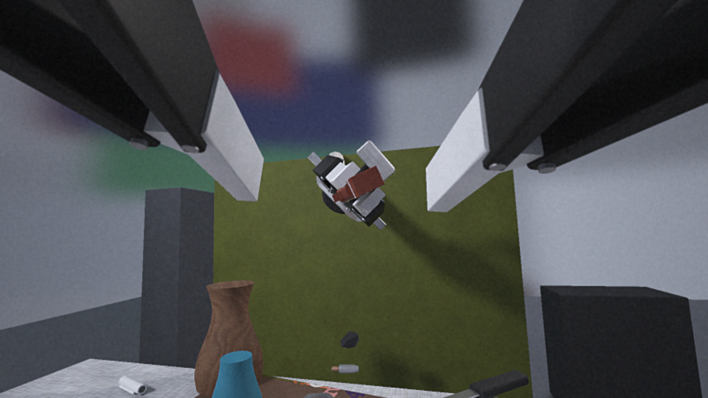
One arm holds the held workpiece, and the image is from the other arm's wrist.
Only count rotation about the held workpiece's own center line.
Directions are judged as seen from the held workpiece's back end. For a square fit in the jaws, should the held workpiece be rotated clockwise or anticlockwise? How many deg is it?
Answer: 20° clockwise

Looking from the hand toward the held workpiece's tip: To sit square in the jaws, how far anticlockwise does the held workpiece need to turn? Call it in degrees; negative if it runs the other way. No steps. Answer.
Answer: -20

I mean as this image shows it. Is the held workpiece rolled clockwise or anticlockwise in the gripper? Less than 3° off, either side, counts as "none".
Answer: Clockwise
